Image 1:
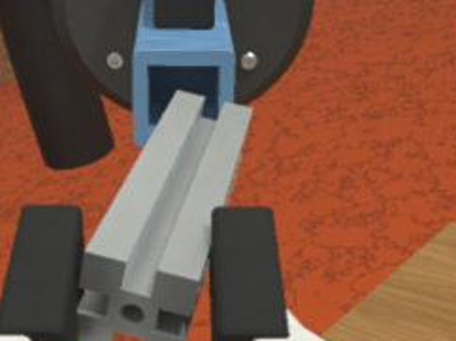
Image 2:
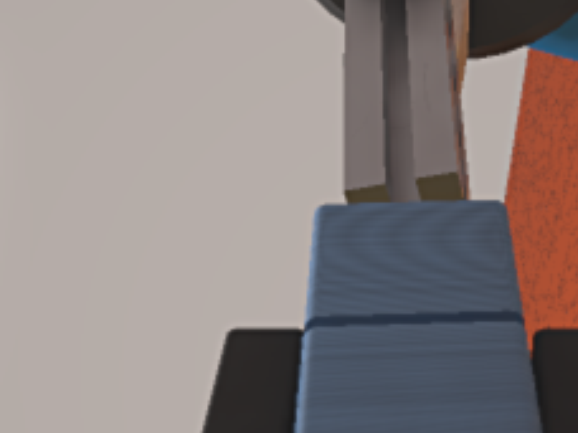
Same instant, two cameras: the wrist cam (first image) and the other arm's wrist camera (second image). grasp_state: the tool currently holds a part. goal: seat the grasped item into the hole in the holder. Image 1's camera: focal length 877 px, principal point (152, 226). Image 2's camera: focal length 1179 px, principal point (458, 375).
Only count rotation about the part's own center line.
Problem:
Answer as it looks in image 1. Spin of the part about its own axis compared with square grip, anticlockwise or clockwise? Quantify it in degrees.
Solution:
10° clockwise
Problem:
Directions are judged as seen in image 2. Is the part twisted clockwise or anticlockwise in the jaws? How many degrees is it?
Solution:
10° anticlockwise
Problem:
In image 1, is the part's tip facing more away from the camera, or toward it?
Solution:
away
